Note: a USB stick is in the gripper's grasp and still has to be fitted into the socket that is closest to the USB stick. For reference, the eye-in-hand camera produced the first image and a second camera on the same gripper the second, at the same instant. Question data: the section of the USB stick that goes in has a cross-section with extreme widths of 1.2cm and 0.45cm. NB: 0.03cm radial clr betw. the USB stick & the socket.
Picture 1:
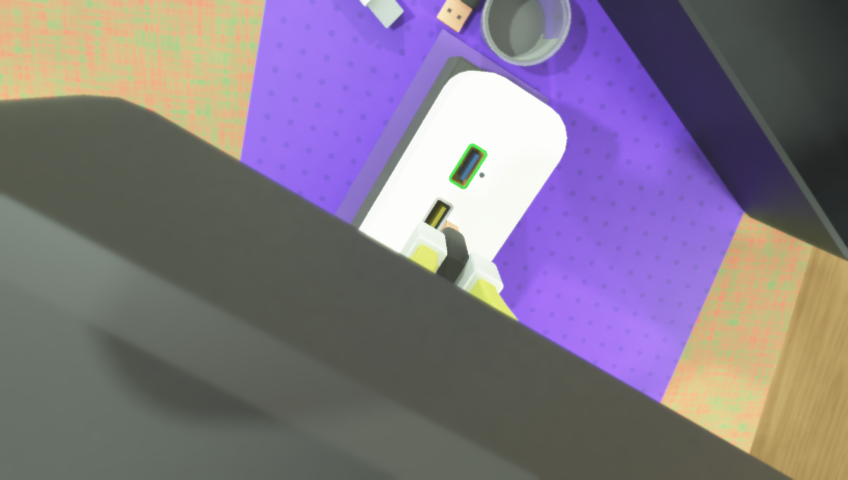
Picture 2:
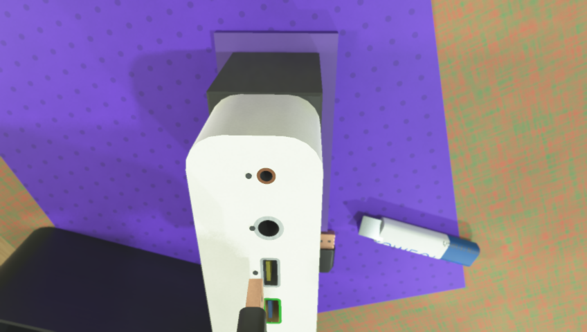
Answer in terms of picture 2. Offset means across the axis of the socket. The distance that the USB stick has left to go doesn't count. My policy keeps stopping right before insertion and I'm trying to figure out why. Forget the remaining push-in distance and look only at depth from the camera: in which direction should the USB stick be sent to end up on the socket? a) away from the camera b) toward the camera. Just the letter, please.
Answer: a
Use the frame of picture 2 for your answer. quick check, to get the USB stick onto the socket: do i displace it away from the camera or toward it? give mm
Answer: away from the camera, 1.6 mm
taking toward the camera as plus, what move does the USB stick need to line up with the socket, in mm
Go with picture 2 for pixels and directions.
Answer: -1.6 mm
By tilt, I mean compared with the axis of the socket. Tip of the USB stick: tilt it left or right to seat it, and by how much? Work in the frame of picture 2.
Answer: Right by 2°
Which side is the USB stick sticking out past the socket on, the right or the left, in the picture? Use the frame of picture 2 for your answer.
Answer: left
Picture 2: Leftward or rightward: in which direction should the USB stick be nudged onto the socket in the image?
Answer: Rightward
